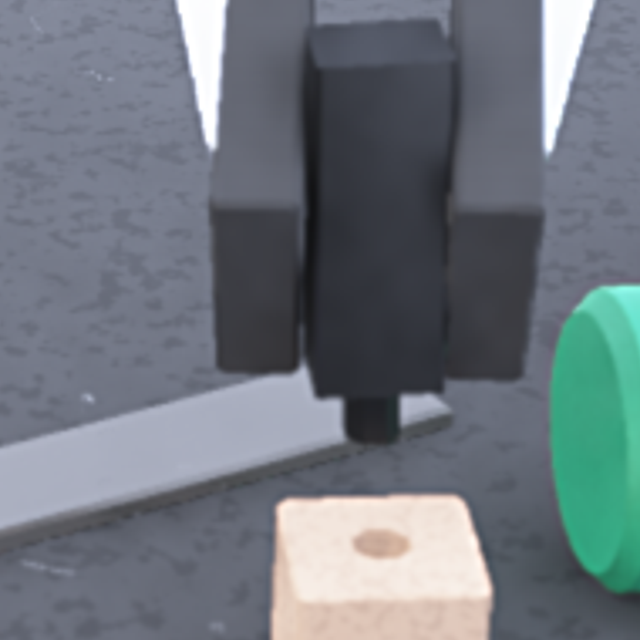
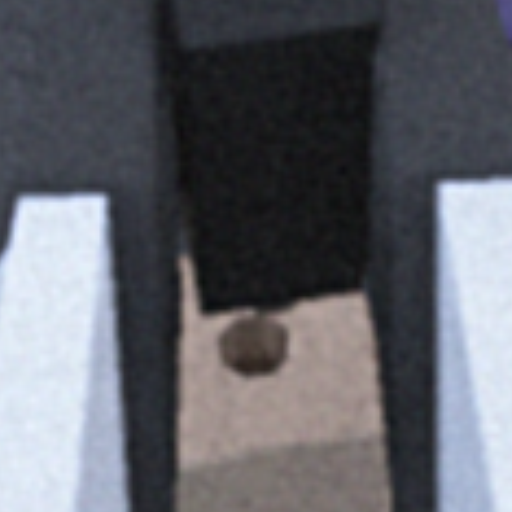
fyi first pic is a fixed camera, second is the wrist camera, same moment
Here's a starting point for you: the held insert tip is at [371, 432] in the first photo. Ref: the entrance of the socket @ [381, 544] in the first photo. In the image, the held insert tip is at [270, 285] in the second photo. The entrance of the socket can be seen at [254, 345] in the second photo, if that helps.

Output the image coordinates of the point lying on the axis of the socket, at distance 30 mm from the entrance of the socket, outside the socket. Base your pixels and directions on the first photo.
[399, 241]

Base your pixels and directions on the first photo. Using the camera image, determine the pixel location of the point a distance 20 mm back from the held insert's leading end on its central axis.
[375, 224]

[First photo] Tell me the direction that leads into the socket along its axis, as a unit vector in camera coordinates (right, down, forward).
[0.05, 0.86, 0.51]

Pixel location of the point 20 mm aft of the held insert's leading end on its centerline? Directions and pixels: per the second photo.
[269, 122]

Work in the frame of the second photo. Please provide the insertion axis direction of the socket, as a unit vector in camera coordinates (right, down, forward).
[0.04, 0.56, 0.83]

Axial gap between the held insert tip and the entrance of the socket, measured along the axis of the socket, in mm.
10.6 mm

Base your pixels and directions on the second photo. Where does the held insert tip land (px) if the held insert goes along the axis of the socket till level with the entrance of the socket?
[275, 362]

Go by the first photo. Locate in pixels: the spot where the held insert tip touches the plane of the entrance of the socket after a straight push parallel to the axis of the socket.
[365, 535]

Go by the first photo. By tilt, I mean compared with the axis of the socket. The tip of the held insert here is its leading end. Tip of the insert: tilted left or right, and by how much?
Right by 1.8°

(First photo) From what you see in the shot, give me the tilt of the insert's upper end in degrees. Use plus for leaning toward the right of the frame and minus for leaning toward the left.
-1.8°

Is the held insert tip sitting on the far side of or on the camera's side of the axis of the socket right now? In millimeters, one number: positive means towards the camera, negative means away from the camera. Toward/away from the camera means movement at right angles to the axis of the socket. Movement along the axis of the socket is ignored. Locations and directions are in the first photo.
-1.4

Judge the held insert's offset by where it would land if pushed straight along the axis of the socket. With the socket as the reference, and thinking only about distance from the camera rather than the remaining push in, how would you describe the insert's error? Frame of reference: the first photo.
Further from the camera than the target

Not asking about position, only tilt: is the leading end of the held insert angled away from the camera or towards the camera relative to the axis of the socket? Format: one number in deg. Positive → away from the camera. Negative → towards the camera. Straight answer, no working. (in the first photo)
-1.2

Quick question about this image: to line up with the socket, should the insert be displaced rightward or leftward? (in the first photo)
It should be displaced rightward.

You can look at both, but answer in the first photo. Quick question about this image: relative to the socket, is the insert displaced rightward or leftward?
It's displaced leftward.

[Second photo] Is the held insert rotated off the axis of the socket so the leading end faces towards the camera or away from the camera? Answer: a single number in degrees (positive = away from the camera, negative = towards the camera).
1.3

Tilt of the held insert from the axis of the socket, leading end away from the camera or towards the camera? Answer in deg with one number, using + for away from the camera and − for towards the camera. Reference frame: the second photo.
1.3

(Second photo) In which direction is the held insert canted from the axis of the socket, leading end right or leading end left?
Left
